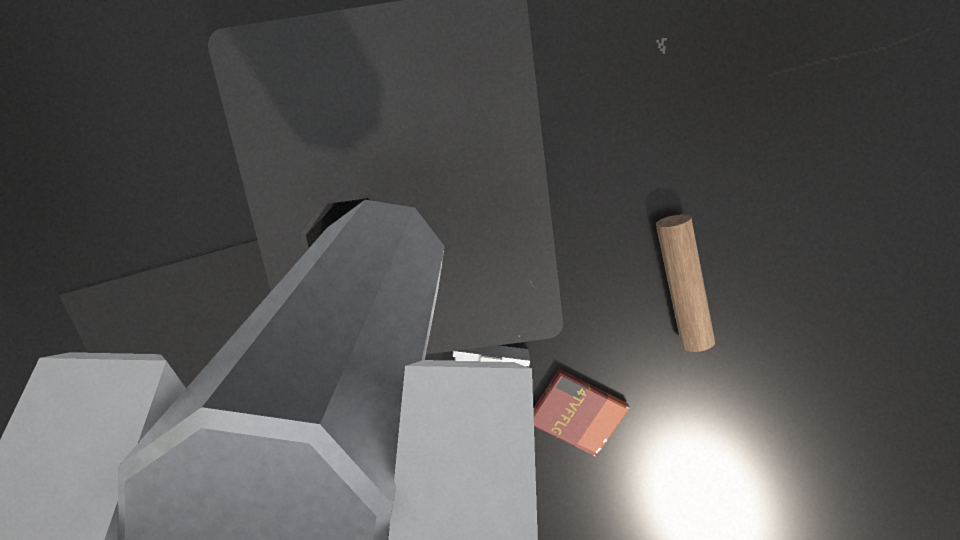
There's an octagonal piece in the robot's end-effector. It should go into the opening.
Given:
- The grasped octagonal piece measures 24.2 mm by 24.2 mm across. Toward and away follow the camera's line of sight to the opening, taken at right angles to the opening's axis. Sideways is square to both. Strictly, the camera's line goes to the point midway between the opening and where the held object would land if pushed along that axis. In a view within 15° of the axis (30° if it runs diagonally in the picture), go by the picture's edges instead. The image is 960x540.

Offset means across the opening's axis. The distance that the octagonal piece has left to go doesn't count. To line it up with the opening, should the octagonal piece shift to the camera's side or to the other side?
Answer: the other side

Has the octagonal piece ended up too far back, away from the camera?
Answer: No

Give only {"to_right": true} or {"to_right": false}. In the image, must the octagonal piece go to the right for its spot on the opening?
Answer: {"to_right": false}

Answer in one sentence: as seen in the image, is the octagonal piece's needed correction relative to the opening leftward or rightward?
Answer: Its needed correction is leftward.
